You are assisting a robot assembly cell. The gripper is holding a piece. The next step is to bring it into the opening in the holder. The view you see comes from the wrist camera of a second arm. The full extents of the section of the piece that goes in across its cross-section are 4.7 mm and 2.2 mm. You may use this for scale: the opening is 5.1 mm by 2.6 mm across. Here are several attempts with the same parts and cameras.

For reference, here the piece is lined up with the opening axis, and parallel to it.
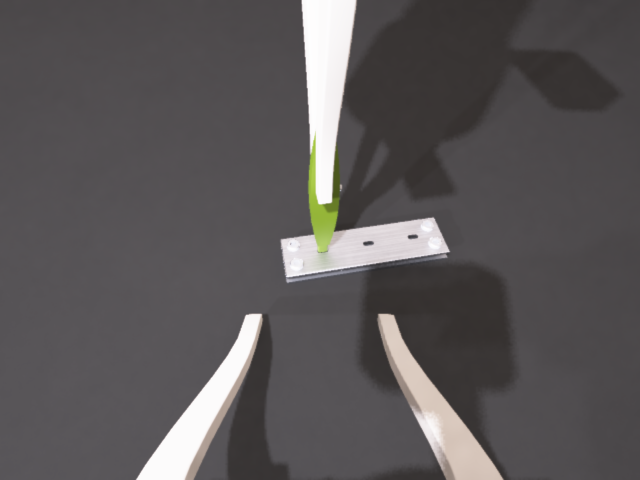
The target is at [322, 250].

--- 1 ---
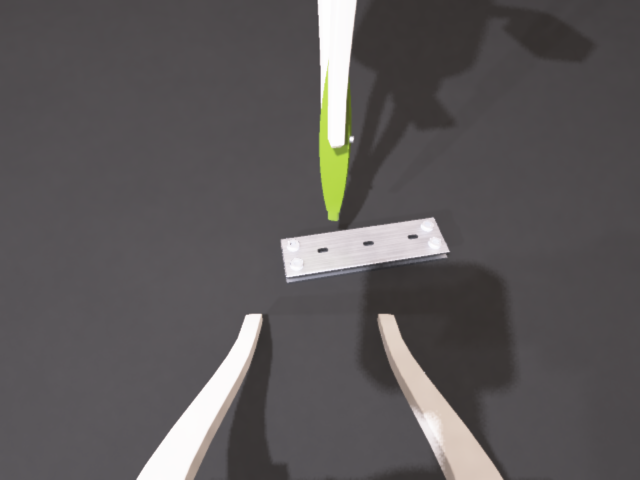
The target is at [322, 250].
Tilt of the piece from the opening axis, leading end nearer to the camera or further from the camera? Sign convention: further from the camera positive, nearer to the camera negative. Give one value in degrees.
-10
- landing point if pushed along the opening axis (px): [332, 238]

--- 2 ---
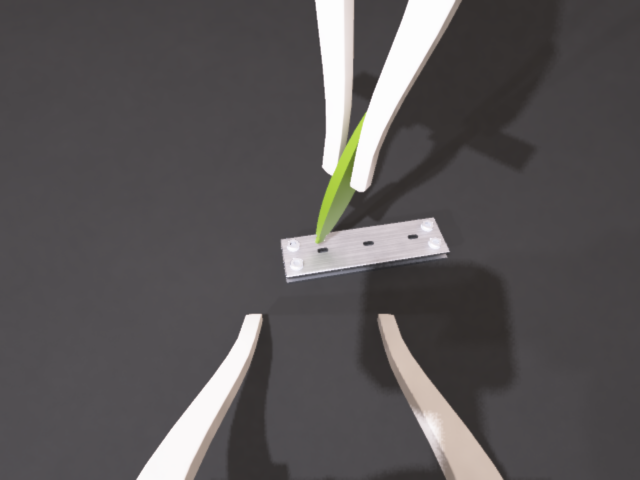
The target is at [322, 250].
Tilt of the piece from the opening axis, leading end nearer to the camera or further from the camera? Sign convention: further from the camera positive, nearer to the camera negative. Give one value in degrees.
-2
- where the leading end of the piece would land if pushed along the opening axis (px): [319, 246]

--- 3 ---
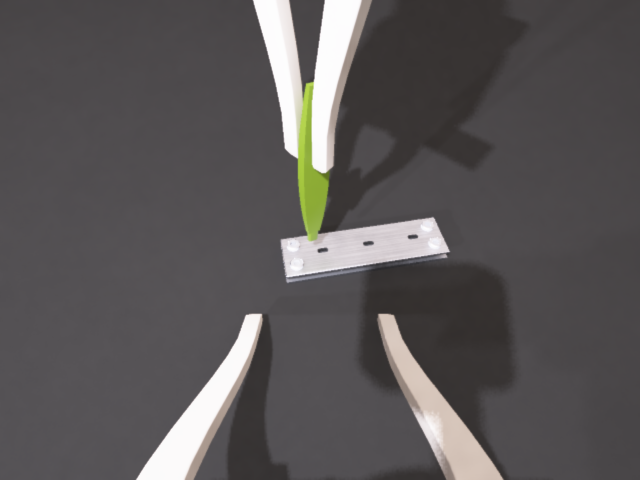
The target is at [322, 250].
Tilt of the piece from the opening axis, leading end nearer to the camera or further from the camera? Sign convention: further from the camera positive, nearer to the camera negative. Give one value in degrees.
-10
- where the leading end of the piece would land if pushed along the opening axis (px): [313, 250]

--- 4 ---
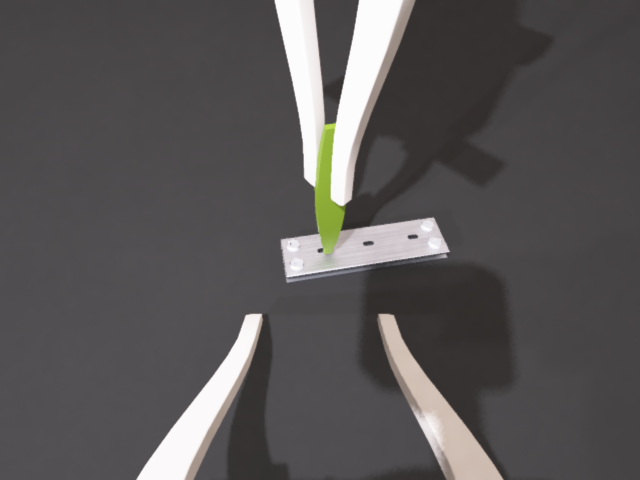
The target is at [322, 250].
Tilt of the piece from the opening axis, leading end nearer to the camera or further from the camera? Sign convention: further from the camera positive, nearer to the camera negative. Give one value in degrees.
0
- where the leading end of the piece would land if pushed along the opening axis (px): [328, 254]

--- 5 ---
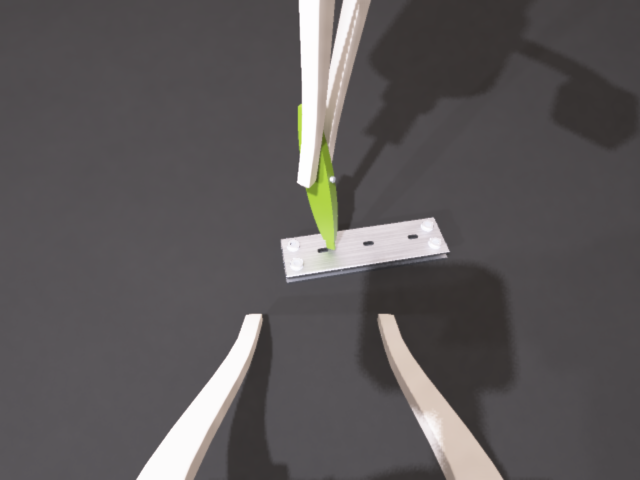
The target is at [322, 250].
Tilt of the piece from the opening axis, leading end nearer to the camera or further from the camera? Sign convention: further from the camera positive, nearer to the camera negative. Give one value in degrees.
-9
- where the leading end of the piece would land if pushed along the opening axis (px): [331, 249]

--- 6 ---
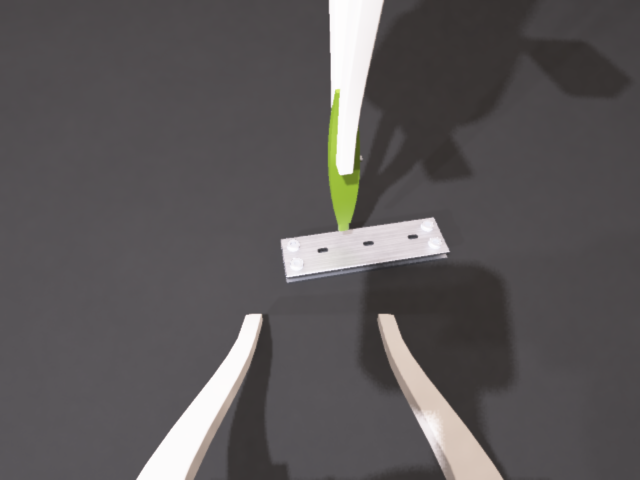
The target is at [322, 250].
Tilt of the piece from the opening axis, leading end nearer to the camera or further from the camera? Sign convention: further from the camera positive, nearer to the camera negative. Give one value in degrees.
-1
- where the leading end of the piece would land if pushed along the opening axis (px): [342, 241]

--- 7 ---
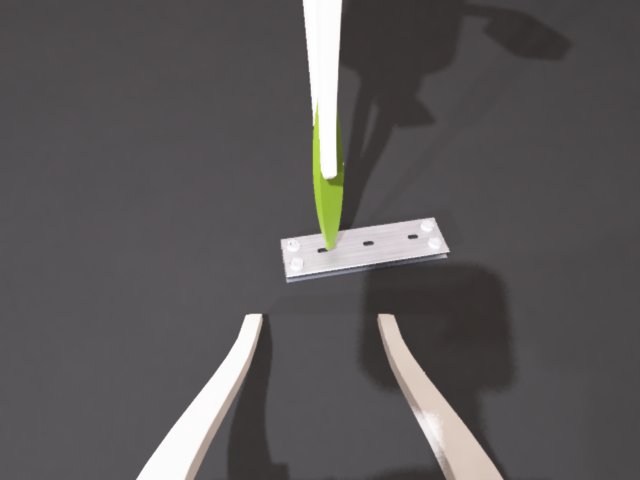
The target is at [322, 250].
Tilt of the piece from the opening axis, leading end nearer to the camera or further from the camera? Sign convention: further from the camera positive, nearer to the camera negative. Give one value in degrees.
-16
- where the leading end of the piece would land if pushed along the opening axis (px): [330, 251]
